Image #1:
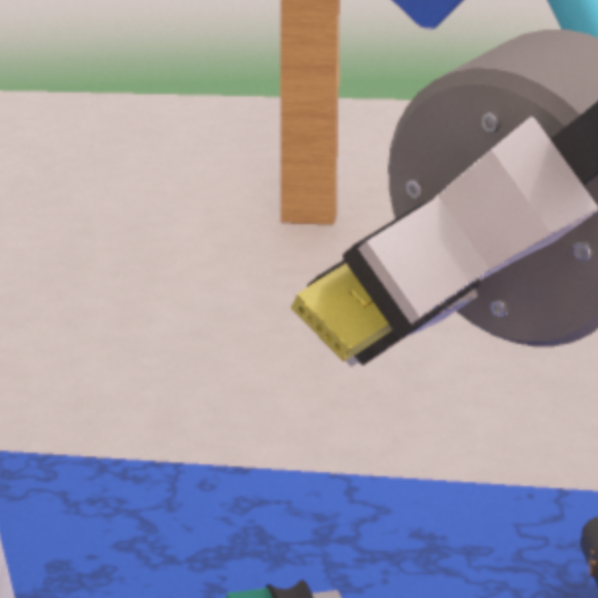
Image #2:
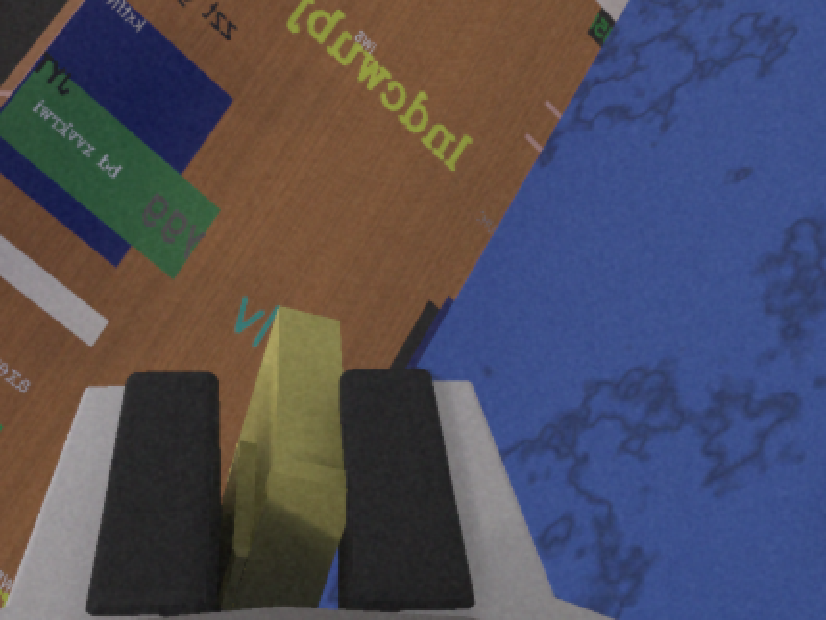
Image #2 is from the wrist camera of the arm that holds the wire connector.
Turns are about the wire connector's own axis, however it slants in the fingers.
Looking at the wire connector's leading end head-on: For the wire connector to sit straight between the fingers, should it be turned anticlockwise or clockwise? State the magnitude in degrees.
Clockwise, 15.5 degrees
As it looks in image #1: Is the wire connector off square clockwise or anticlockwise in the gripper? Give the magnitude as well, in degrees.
Anticlockwise, 15.5 degrees
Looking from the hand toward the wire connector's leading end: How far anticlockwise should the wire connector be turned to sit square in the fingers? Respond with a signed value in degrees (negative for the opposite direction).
+15.5
